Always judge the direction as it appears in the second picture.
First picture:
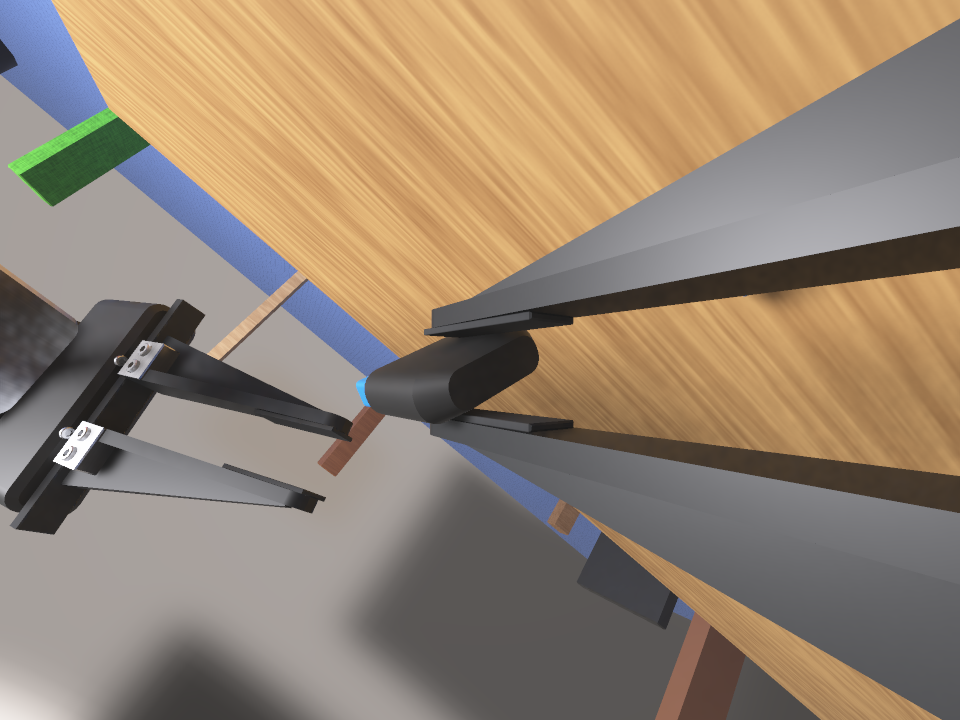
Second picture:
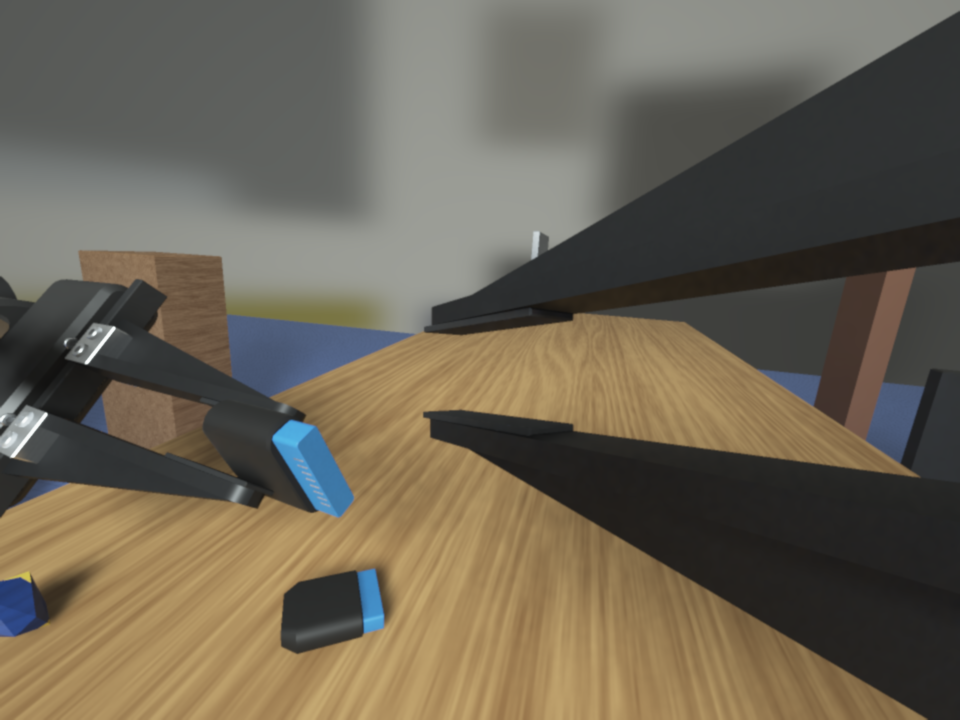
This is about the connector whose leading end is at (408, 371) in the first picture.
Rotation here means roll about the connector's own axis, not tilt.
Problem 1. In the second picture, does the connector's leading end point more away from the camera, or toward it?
Toward
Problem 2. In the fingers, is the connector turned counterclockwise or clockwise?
Clockwise
